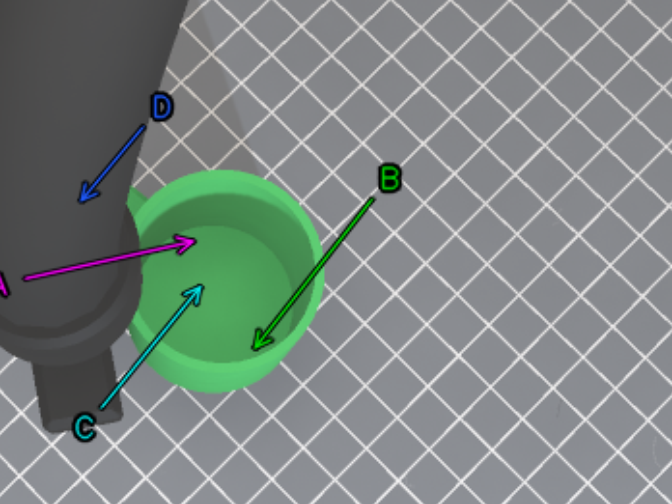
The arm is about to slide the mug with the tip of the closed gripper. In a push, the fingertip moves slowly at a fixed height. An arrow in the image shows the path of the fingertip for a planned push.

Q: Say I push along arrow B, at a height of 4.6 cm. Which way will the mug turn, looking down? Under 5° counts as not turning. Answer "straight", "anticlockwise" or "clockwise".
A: clockwise
